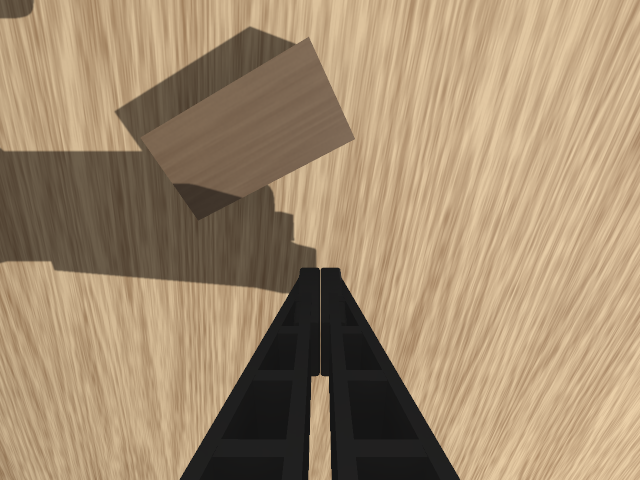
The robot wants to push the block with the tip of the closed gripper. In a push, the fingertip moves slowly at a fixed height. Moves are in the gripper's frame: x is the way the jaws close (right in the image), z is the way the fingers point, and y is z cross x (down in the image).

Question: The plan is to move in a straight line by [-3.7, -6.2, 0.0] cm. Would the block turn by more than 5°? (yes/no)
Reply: yes

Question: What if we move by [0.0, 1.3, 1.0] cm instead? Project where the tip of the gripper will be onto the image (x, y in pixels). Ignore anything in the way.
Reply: [320, 306]

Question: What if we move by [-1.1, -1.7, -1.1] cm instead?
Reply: [284, 262]

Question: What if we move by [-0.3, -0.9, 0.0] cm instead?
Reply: [311, 268]
